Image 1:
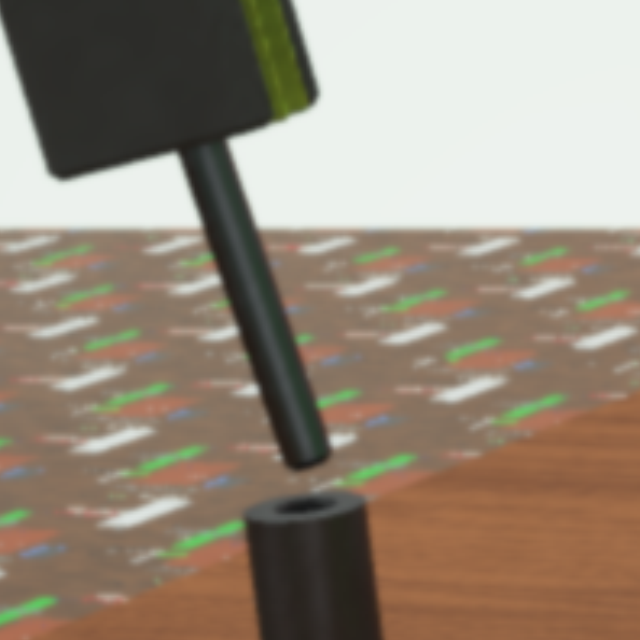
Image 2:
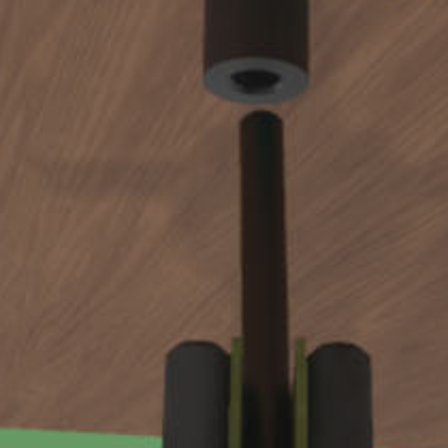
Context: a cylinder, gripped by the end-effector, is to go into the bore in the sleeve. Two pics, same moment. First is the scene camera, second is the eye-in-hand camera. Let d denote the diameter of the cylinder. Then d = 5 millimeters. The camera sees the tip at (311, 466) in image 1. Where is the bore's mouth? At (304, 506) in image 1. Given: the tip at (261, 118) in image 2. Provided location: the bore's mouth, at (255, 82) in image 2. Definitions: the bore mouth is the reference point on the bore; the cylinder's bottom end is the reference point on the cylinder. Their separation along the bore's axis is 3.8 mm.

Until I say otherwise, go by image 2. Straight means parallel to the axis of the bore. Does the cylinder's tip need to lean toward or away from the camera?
It needs to lean toward the camera.

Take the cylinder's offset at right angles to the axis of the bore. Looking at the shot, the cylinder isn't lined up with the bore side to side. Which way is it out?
Right

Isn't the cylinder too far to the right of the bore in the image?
Yes

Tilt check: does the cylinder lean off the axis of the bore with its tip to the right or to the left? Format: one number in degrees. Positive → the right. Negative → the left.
-1

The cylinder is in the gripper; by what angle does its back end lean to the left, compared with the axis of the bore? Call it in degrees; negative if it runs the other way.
-1

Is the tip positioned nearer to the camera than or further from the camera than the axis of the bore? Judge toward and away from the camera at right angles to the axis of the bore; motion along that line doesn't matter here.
Further
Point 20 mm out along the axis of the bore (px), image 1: (278, 303)
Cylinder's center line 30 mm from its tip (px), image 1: (210, 169)
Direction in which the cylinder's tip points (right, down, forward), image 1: [0.30, 0.94, 0.17]
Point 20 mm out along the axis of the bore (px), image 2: (254, 255)
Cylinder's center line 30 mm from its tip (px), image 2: (265, 360)
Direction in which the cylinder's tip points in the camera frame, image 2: [-0.03, -0.93, 0.37]
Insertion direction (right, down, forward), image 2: [0.00, -0.99, 0.15]
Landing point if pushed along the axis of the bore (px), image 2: (261, 86)
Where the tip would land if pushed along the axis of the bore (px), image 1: (316, 504)

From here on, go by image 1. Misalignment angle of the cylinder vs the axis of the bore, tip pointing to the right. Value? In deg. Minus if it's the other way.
11

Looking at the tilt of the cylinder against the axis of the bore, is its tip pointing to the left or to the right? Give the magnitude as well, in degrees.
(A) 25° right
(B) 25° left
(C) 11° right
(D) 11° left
C
